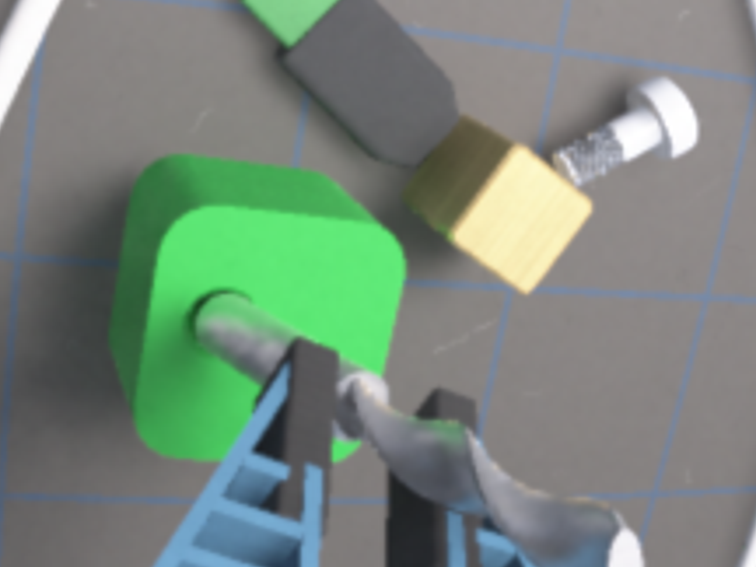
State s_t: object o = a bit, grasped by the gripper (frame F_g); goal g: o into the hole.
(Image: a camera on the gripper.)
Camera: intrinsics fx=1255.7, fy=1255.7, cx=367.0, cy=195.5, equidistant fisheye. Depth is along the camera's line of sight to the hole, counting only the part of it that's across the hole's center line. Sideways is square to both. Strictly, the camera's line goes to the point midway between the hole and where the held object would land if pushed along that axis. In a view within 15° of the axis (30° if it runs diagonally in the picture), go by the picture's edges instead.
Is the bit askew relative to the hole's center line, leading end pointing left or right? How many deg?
left, 15 deg
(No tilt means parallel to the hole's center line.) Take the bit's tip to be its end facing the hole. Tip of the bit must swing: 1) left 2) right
2
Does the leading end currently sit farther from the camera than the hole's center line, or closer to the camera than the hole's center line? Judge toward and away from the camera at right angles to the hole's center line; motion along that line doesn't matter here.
closer
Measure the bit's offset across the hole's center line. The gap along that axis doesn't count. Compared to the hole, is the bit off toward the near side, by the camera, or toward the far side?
Toward the near side, 1 mm.
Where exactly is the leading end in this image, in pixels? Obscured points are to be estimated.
(221, 322)
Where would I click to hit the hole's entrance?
(221, 323)
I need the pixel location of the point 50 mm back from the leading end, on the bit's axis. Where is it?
(410, 440)
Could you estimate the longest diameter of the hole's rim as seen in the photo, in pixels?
66 px
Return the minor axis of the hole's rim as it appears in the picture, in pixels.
59 px
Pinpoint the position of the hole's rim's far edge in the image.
(235, 349)
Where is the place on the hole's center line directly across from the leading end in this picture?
(224, 329)
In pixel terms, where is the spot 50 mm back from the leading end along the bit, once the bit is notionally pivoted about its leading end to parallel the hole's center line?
(310, 480)
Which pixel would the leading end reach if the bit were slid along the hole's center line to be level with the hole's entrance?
(218, 316)
